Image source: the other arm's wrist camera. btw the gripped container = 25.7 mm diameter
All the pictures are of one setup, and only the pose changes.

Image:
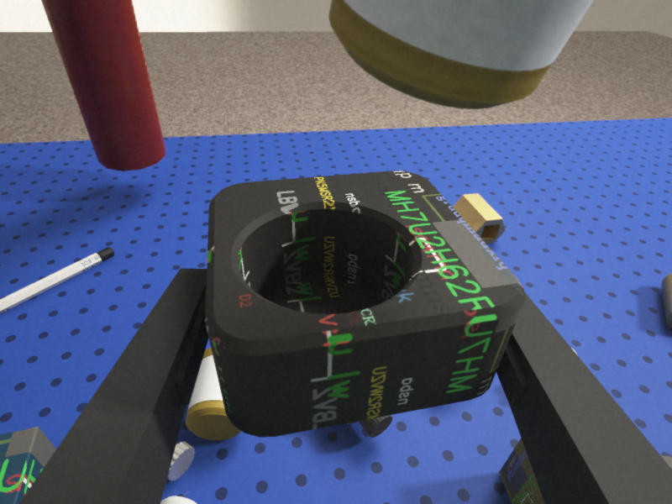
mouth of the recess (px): (326, 247)
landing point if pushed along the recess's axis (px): (400, 249)
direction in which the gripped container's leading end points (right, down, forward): [-0.21, 0.62, 0.76]

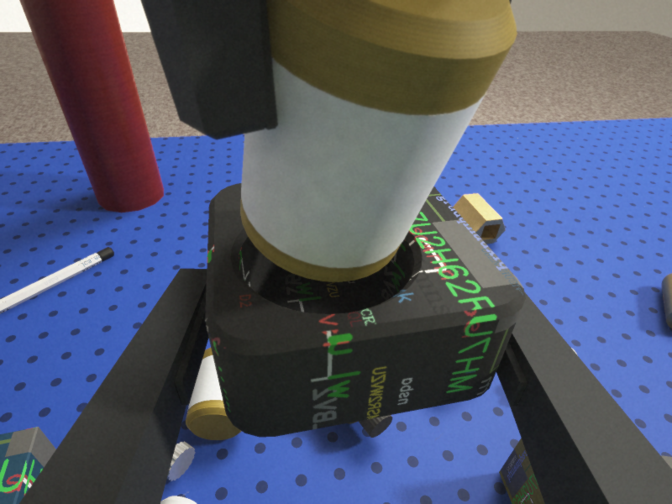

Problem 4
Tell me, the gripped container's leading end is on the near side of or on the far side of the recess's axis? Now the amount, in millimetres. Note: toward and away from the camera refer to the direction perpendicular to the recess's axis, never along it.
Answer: 1.9 mm to the far side
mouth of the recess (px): (326, 247)
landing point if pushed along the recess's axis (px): (320, 241)
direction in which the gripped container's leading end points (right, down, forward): [-0.21, 0.59, 0.78]

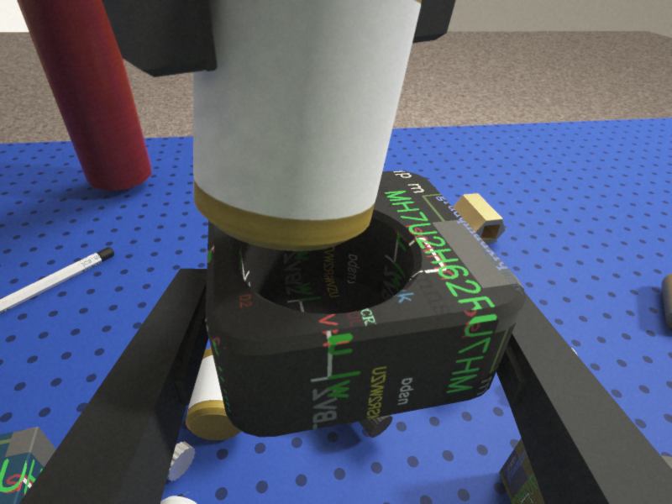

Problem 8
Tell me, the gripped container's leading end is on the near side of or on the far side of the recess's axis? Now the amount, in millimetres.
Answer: 1.1 mm to the near side
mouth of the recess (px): (326, 247)
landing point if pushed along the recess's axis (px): (285, 252)
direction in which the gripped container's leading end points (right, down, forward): [-0.16, 0.86, 0.49]

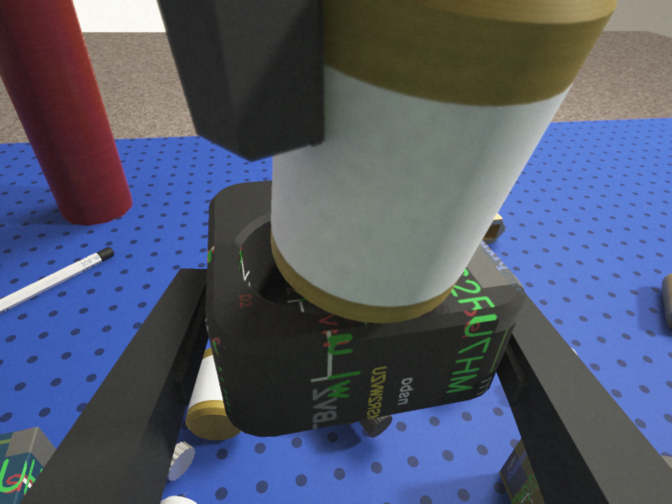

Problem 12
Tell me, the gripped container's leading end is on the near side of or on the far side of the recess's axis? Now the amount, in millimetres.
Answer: 7.9 mm to the near side
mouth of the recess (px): (326, 247)
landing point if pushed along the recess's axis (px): (360, 280)
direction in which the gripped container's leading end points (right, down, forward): [-0.12, 0.66, 0.74]

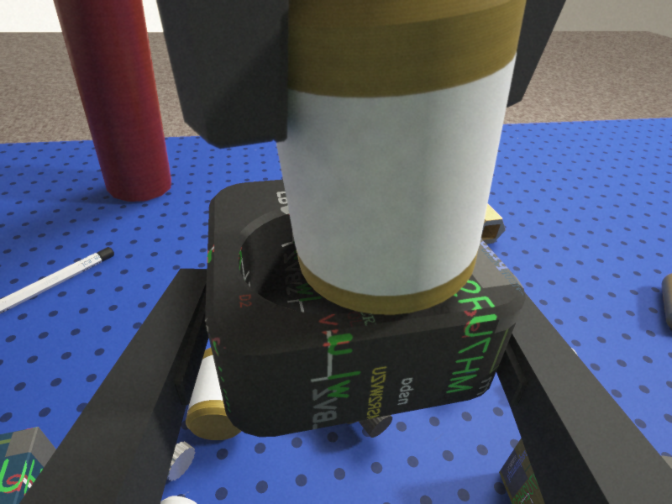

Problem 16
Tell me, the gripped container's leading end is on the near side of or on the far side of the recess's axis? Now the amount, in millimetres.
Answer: 4.0 mm to the near side
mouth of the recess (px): (326, 247)
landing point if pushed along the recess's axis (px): (383, 266)
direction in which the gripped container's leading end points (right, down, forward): [0.09, 0.75, 0.66]

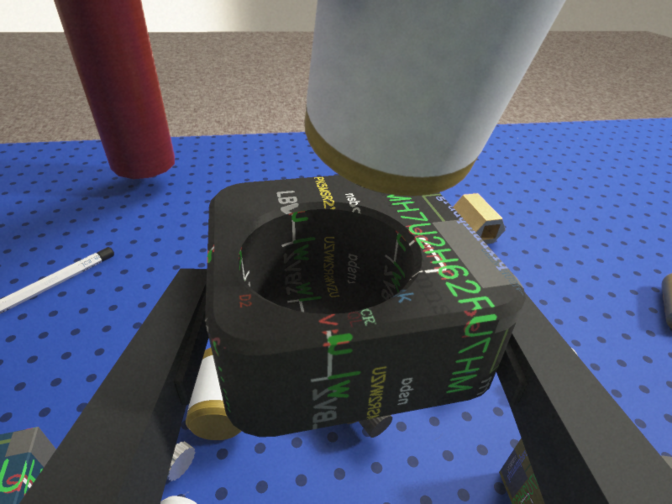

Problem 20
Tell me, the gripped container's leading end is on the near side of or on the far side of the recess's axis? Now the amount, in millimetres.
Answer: 6.7 mm to the far side
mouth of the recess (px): (326, 247)
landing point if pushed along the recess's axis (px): (378, 228)
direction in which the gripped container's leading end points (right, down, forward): [-0.14, 0.58, 0.80]

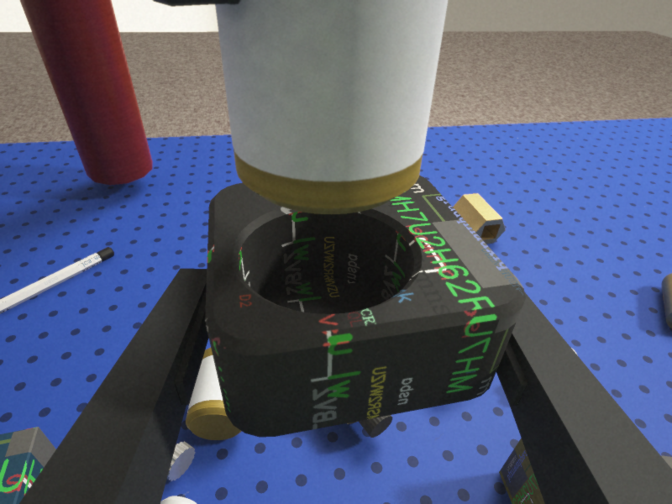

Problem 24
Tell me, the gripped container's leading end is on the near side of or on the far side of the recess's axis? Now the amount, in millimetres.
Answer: 0.0 mm
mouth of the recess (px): (326, 247)
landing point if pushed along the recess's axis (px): (326, 247)
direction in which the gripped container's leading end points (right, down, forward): [-0.02, 0.80, 0.59]

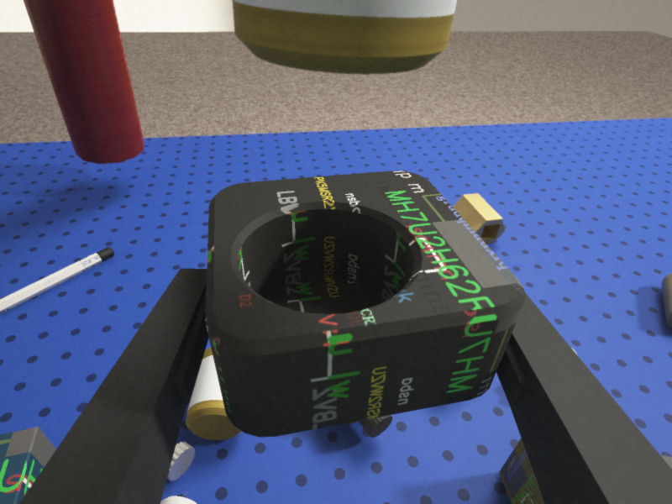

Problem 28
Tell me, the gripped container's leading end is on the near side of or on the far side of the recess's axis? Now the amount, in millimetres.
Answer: 2.0 mm to the far side
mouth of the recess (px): (326, 247)
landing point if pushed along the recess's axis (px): (334, 240)
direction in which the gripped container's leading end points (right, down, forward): [-0.05, 0.81, 0.58]
